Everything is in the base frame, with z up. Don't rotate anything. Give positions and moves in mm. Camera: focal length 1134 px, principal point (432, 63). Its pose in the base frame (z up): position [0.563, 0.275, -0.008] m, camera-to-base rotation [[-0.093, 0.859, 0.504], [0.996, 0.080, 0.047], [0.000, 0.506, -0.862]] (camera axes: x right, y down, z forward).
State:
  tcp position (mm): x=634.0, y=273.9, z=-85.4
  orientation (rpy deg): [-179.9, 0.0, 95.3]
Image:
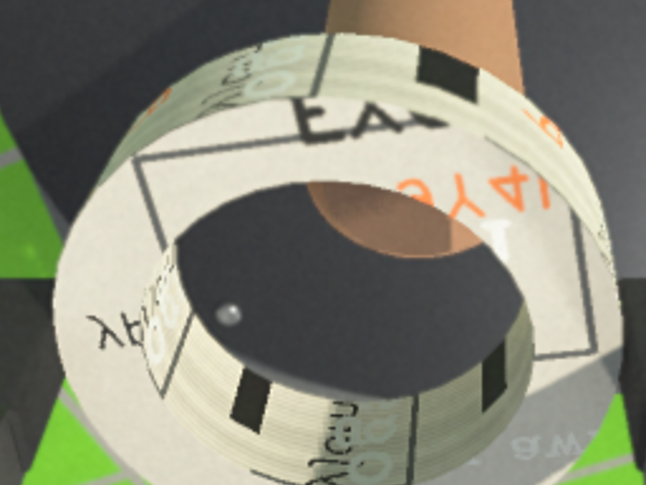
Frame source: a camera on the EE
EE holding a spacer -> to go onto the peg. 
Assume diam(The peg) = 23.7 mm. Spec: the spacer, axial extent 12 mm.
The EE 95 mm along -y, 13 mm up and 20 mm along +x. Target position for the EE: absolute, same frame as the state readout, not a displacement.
x=654.0, y=178.9, z=-72.4
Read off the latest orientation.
[-179.9, 0.0, 95.3]
